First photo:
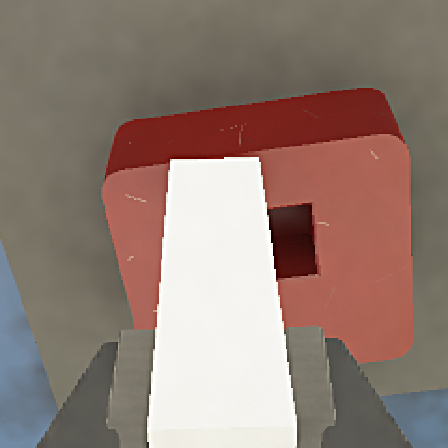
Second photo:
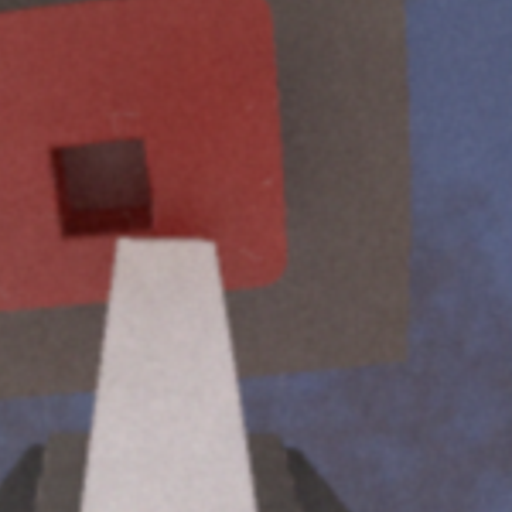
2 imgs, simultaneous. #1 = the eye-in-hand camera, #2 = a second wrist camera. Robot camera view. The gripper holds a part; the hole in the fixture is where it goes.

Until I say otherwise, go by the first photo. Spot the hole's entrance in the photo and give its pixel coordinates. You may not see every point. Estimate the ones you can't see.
(273, 246)
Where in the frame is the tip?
(215, 199)
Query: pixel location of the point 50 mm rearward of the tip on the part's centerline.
(220, 342)
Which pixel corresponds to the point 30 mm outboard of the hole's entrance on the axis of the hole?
(281, 329)
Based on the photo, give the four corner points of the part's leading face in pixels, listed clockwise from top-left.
(170, 160), (259, 156), (259, 236), (175, 238)
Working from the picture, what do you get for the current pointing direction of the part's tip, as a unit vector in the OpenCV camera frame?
[0.00, -0.54, 0.84]
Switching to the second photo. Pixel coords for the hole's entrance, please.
(102, 189)
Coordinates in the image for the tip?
(164, 283)
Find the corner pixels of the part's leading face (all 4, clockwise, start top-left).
(118, 239), (213, 241), (208, 326), (118, 324)
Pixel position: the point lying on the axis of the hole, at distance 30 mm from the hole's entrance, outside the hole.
(92, 238)
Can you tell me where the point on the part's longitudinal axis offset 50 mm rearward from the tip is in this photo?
(165, 440)
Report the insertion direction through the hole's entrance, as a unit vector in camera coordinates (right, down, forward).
[0.03, -0.37, 0.93]
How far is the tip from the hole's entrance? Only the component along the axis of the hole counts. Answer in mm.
8 mm
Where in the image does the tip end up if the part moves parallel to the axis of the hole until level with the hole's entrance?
(163, 269)
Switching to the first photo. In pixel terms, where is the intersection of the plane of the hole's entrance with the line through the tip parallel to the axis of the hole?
(216, 181)
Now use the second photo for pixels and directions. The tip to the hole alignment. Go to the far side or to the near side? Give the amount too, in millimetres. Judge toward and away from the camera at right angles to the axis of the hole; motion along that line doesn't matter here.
near side, 15 mm
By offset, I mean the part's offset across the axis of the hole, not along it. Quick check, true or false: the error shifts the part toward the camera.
False
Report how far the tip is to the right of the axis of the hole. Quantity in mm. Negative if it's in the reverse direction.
12
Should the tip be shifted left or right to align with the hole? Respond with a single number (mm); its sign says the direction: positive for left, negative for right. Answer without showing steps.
12
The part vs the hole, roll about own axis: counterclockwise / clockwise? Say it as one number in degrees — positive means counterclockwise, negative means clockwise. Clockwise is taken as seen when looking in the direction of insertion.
-6.8
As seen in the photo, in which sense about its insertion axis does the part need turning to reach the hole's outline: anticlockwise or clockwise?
anticlockwise
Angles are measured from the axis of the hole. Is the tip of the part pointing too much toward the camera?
Yes
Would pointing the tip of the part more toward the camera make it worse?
Yes
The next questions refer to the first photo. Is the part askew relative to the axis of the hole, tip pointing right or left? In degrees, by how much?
left, 1.1°
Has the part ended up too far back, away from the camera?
No
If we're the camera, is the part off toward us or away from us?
toward us
